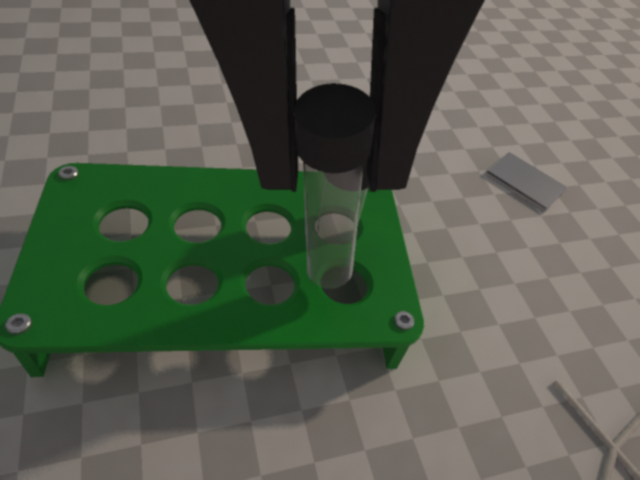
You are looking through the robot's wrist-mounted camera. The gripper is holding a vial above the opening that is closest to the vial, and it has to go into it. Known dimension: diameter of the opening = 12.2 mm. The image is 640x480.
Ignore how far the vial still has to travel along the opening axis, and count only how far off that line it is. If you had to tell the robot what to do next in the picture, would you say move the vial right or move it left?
I'd say move it right.

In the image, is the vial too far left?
Yes

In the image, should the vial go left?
No

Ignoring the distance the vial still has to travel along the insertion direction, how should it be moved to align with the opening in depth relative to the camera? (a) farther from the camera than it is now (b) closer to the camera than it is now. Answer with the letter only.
a

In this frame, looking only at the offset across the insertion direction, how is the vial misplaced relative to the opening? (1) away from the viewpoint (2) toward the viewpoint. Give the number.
2

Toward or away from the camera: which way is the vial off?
Toward the camera

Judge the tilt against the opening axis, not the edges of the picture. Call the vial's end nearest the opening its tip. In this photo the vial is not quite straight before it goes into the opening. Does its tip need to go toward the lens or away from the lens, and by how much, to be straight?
Toward the lens, 6.3°

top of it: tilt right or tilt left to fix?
right
